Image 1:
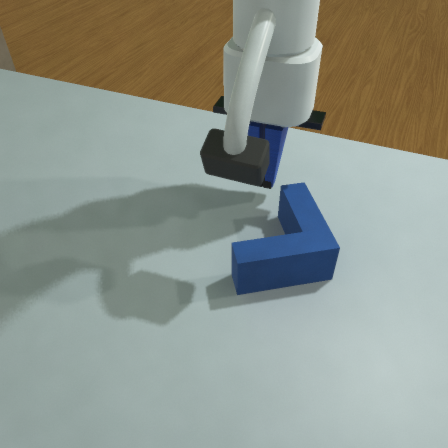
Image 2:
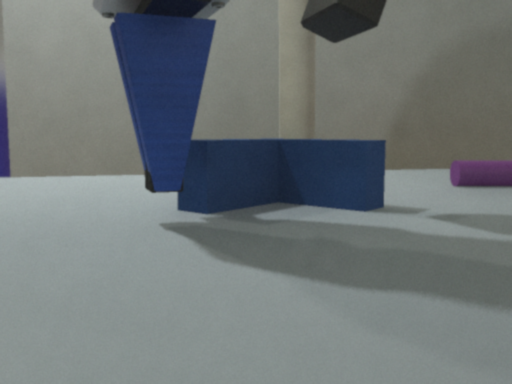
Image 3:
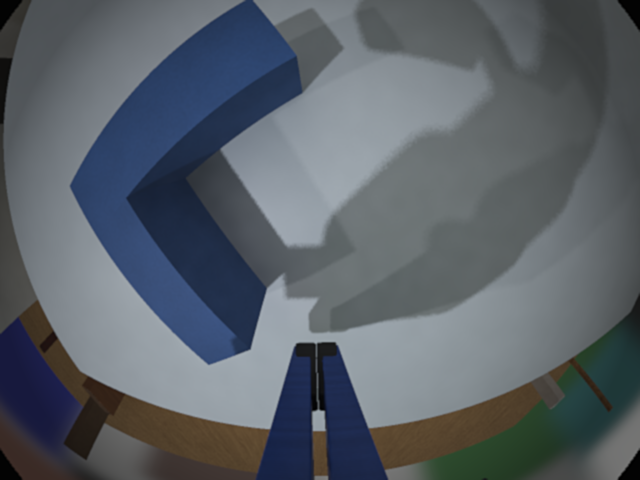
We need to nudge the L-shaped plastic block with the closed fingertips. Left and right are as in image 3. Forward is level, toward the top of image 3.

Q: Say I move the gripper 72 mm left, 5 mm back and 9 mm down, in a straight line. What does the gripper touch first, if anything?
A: Nothing

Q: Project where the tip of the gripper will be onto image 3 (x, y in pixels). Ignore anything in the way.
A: [176, 334]

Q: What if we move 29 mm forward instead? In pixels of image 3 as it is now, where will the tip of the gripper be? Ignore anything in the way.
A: [314, 297]
